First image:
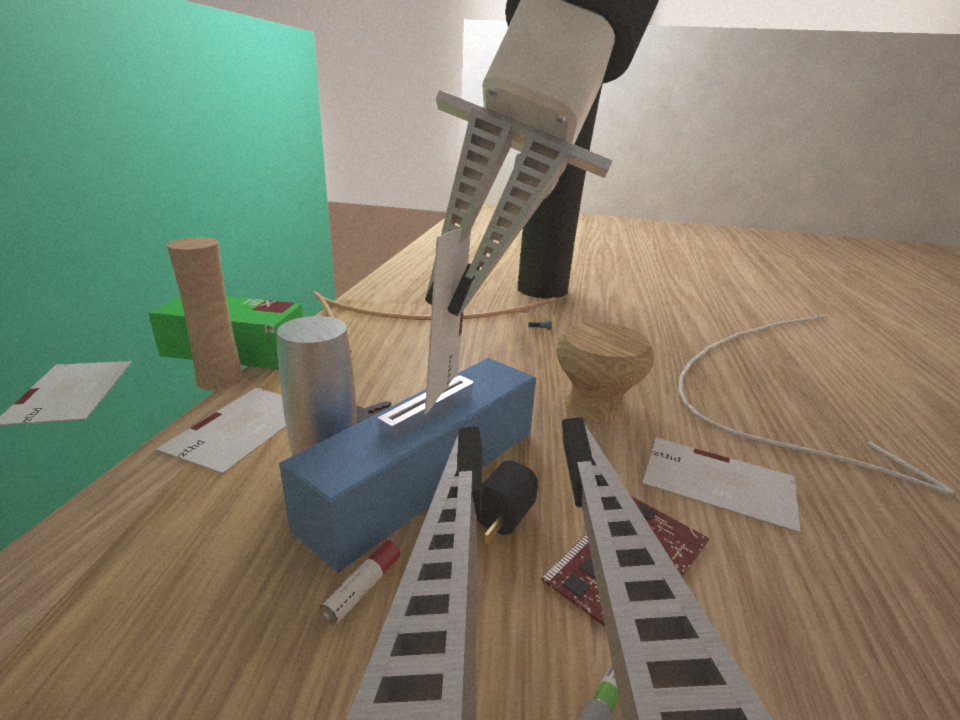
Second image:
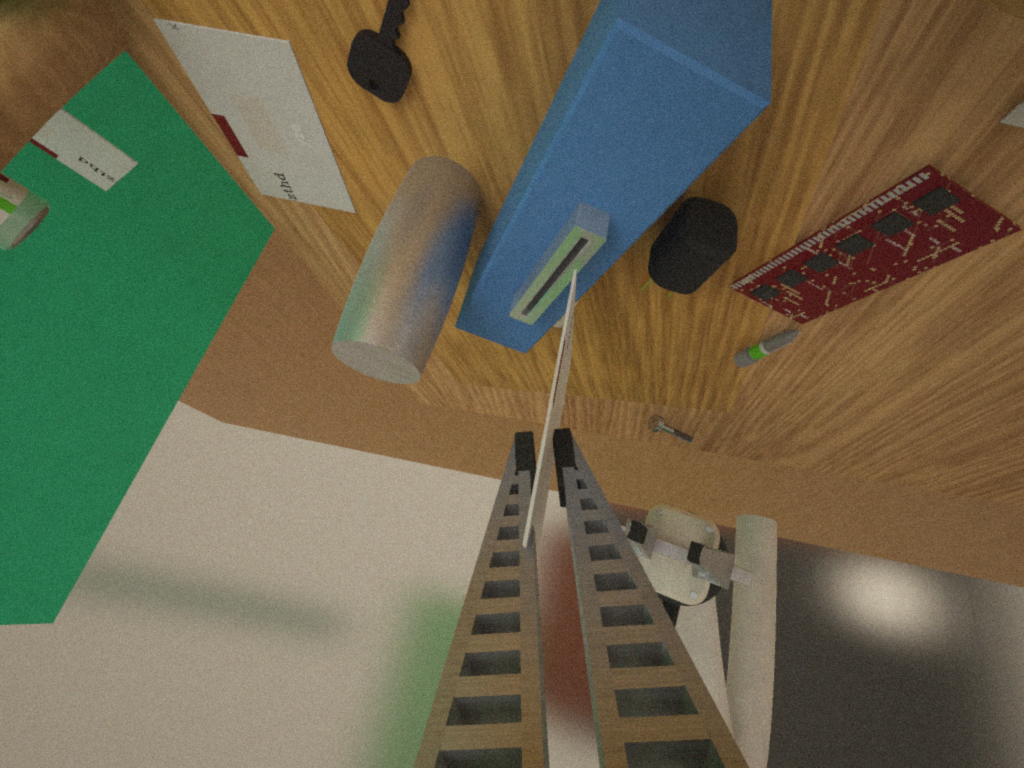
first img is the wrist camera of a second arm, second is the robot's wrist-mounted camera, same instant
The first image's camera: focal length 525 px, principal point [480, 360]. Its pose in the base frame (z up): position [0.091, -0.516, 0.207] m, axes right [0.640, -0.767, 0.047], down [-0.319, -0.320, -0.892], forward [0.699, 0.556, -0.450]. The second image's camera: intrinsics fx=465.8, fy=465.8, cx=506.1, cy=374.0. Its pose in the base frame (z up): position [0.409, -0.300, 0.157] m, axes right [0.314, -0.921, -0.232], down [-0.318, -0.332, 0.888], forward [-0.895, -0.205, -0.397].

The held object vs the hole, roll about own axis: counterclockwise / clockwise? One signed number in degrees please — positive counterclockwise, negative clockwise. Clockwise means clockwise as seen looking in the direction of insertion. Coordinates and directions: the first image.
25
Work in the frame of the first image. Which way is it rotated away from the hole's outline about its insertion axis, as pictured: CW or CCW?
CCW
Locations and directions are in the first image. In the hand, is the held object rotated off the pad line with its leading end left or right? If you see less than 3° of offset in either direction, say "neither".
Right
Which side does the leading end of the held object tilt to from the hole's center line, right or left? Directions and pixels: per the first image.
Left
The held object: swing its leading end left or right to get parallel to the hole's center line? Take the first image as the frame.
Right
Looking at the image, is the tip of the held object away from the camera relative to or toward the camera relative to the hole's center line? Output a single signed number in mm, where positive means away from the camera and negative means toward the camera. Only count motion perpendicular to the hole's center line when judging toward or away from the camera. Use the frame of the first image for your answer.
-9.9
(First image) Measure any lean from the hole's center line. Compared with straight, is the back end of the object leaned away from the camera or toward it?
Away from the camera
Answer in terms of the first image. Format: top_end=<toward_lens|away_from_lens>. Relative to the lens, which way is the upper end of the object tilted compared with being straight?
top_end=away_from_lens
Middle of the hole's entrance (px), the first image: [428, 398]
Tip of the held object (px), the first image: [442, 392]
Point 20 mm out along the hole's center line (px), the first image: [428, 366]
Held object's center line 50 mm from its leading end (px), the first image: [449, 302]
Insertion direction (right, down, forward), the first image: [-0.05, 0.89, 0.45]
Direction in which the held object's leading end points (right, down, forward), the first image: [-0.10, 0.92, 0.38]
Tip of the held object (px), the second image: [572, 320]
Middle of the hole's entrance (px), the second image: [549, 283]
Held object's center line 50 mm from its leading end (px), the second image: [550, 445]
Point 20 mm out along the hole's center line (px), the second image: [538, 329]
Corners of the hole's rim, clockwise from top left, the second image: [581, 238], [588, 242], [526, 317], [520, 315]
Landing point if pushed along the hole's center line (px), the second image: [577, 298]
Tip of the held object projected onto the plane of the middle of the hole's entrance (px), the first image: [442, 408]
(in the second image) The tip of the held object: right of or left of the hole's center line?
Right
